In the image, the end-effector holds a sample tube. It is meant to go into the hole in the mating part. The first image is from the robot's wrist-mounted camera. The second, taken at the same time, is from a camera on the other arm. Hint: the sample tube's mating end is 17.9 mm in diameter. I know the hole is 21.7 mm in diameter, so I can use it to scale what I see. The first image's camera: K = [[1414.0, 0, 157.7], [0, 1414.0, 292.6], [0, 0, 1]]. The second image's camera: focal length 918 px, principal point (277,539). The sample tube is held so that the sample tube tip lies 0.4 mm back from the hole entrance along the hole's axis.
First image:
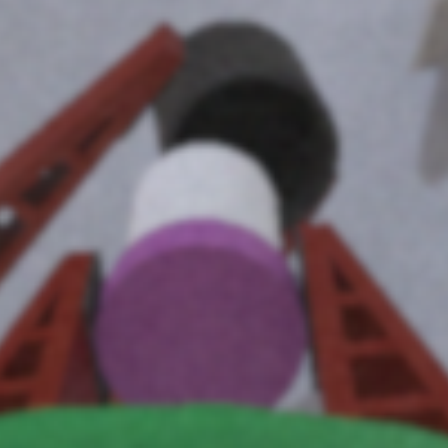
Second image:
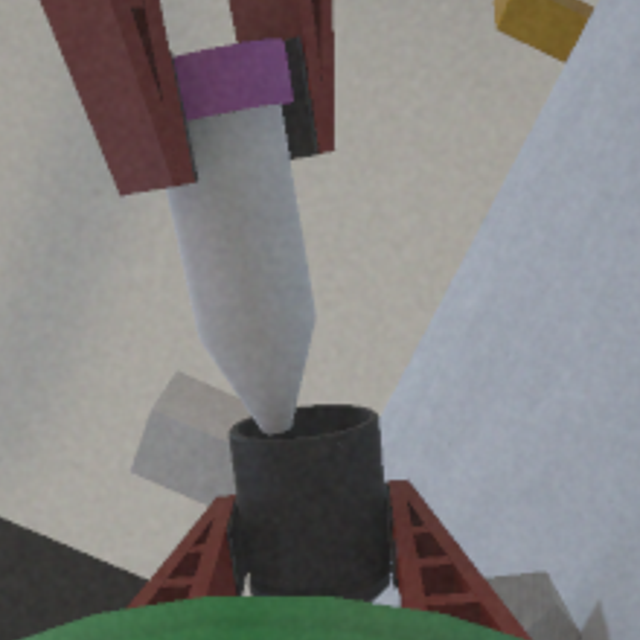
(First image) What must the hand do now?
Tilt the sample tube's back end 5° to the right, pivoting on its tip. Shift the sample tube 6.4 mm to the right. Then guide it straight in.
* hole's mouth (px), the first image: (251,156)
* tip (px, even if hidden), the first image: (205,170)
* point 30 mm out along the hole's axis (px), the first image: (279,238)
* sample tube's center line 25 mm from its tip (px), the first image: (203,240)
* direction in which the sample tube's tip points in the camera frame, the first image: [0.04, -0.41, 0.91]
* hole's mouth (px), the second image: (303,421)
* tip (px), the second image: (277,429)
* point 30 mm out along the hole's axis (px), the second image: (281,226)
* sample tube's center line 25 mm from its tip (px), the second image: (245,266)
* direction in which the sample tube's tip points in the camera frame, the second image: [0.18, 0.90, 0.39]
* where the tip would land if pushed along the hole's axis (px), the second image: (277,431)
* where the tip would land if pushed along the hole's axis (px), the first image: (205,169)
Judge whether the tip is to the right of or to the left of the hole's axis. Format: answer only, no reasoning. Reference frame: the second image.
left
